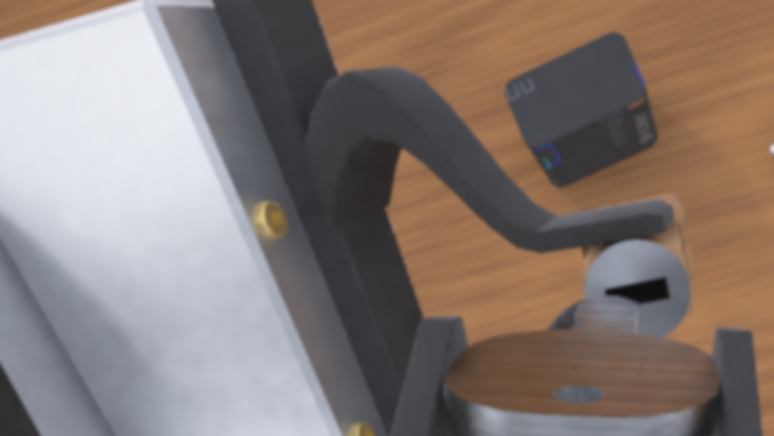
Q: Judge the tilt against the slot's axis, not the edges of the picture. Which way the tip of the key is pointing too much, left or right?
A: It points too much to the right.
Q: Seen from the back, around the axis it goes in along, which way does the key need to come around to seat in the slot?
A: Counterclockwise
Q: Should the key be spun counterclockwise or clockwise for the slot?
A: Counterclockwise
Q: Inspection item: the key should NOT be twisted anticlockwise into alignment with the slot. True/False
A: False
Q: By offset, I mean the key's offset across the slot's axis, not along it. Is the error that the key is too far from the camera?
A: Yes
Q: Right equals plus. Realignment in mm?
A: 4 mm
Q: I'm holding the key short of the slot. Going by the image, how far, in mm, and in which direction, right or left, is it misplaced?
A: 4 mm, left
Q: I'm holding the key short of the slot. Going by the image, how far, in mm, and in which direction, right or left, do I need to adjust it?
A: 4 mm, right
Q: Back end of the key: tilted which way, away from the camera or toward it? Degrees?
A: Toward the camera, 2.6°
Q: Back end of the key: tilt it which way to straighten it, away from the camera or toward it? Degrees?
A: Away from the camera, 2.6°
